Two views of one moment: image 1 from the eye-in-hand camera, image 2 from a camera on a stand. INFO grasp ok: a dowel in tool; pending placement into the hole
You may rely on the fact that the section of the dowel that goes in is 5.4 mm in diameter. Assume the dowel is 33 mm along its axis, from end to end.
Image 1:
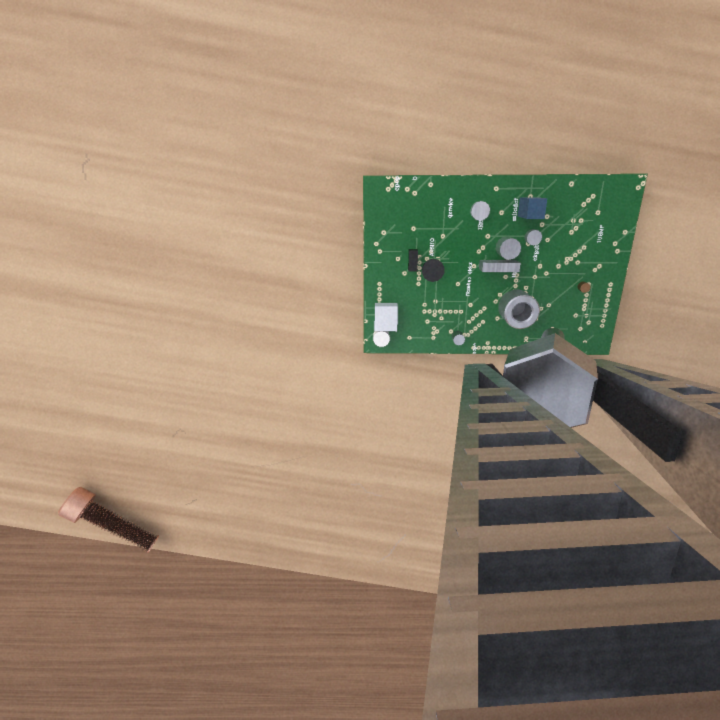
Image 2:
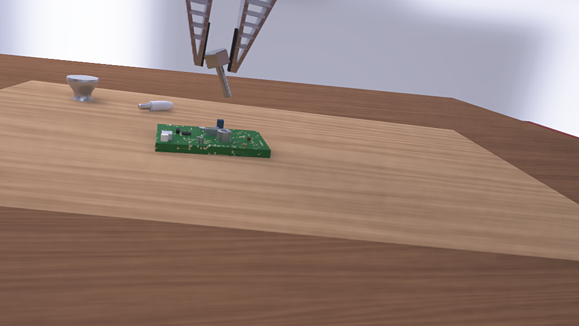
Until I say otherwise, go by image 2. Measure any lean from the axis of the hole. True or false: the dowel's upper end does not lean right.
true

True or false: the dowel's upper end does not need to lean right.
false

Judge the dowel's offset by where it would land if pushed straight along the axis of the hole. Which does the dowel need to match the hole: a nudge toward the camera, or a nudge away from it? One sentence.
It needs a nudge toward the camera.

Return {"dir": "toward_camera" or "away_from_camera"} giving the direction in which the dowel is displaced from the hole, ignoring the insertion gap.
{"dir": "away_from_camera"}

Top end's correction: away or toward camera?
away

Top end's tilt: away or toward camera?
toward
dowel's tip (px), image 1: (553, 337)
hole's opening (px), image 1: (522, 312)
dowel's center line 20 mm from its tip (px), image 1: (548, 368)
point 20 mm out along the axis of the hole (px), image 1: (545, 333)
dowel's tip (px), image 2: (227, 96)
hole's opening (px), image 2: (224, 130)
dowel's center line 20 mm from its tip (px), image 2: (220, 69)
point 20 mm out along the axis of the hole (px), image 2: (227, 103)
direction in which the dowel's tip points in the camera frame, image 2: [0.23, 0.89, 0.39]
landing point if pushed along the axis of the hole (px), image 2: (224, 130)
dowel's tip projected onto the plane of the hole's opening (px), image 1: (523, 310)
